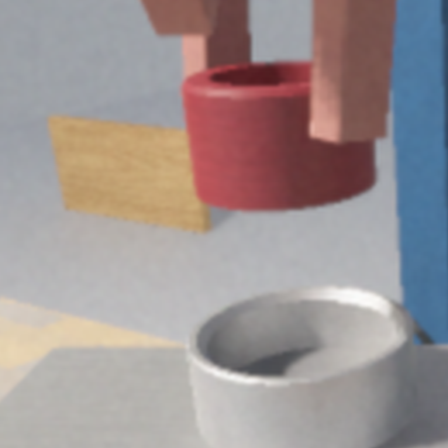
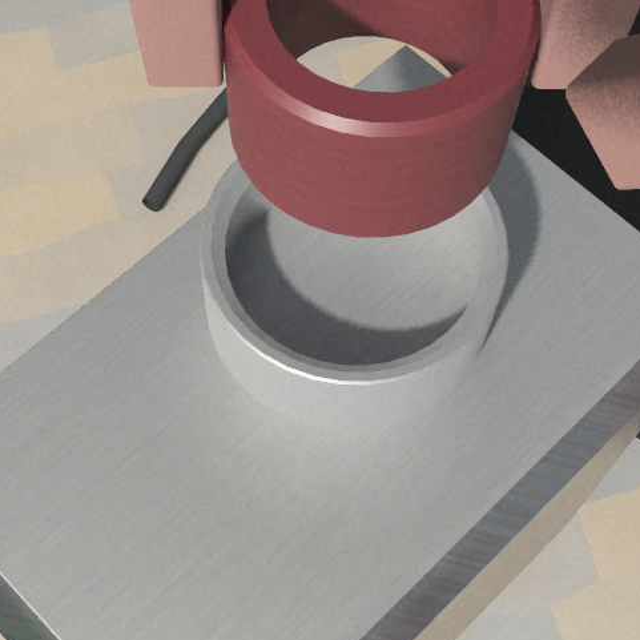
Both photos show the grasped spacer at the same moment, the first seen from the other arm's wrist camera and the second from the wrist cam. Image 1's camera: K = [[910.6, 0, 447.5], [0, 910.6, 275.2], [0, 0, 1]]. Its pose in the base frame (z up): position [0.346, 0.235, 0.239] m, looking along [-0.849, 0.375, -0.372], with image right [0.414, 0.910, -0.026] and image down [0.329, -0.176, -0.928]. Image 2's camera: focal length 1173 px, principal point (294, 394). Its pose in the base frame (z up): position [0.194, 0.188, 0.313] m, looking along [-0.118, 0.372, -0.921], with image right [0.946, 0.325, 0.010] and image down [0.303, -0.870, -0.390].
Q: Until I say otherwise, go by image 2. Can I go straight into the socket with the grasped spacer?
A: Yes. It's lined up and straight, so guide it straight in.
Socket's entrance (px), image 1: (301, 328)
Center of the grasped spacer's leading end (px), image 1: (287, 184)
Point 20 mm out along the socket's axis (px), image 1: (293, 237)
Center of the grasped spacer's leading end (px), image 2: (368, 116)
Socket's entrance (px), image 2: (354, 241)
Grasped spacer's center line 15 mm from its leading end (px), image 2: (377, 37)
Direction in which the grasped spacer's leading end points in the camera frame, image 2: [-0.01, 0.39, 0.92]
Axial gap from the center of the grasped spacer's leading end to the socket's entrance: 31.2 mm
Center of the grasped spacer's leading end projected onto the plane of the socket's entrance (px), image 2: (354, 242)
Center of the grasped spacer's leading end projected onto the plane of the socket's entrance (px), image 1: (301, 328)
